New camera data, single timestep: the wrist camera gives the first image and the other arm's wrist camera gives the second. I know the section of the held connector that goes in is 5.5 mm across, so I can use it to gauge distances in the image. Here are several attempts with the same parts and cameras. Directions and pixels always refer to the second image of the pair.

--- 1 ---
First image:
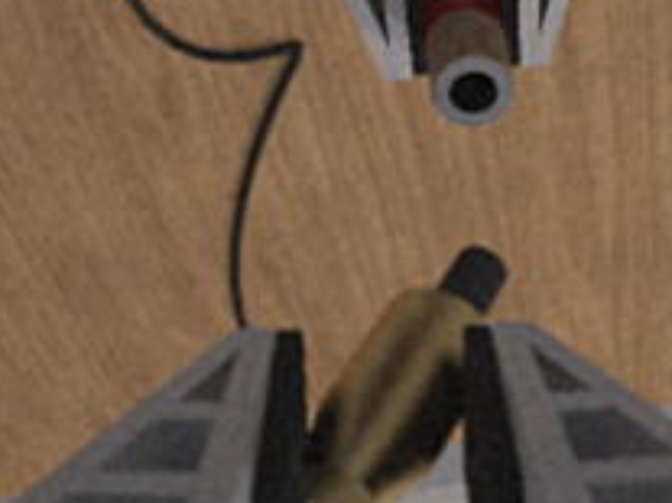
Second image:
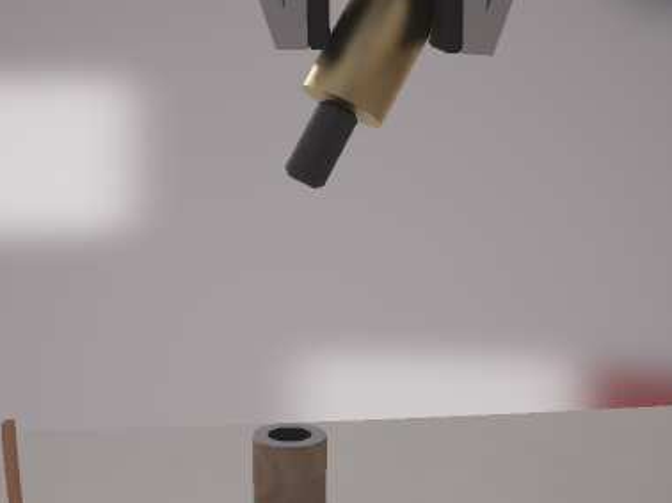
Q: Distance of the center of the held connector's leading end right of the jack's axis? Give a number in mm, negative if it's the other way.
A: 1.5
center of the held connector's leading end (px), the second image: (301, 182)
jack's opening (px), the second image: (289, 434)
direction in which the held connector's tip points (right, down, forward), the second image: [-0.45, 0.86, 0.25]

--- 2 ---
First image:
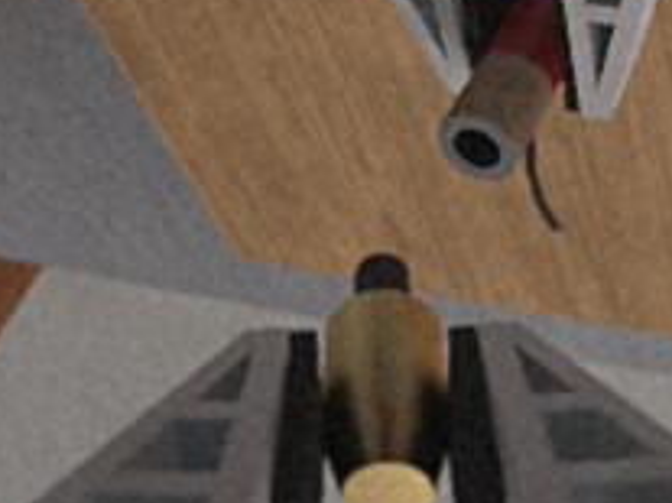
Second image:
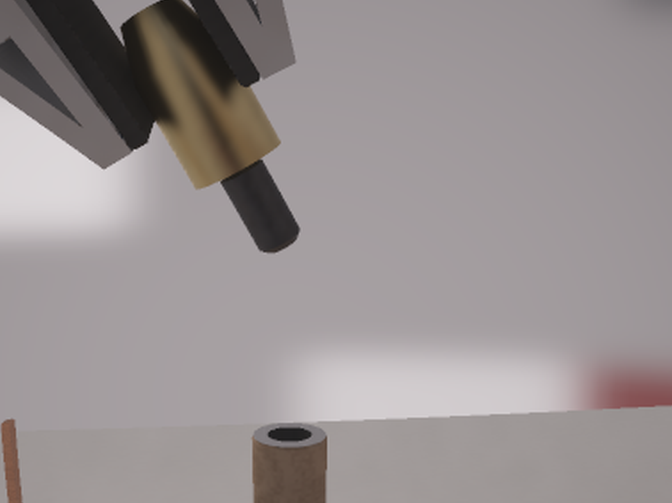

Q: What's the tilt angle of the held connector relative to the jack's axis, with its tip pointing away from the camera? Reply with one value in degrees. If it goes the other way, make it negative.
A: 14

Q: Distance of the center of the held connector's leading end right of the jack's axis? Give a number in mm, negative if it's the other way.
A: -0.8
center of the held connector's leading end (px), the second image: (282, 245)
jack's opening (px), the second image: (289, 434)
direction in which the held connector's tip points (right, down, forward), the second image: [0.46, 0.77, 0.44]

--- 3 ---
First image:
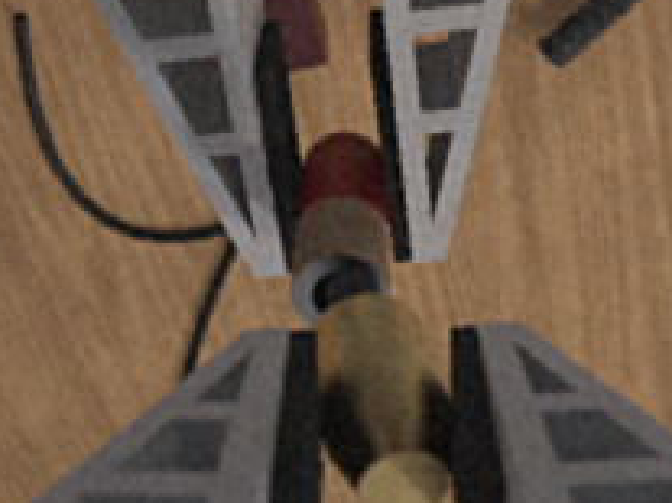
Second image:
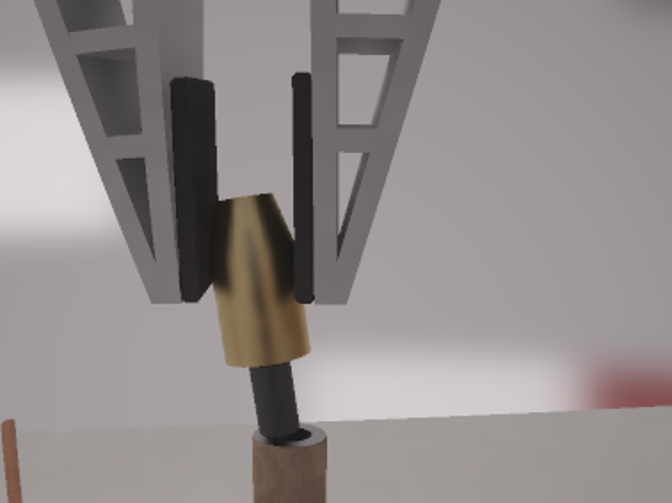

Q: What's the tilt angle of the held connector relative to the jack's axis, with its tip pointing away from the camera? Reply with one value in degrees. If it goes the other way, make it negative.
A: 0

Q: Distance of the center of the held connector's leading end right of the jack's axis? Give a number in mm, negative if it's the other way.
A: -1.2
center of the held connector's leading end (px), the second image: (280, 435)
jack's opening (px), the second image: (289, 434)
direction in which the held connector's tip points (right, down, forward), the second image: [0.14, 0.95, 0.27]
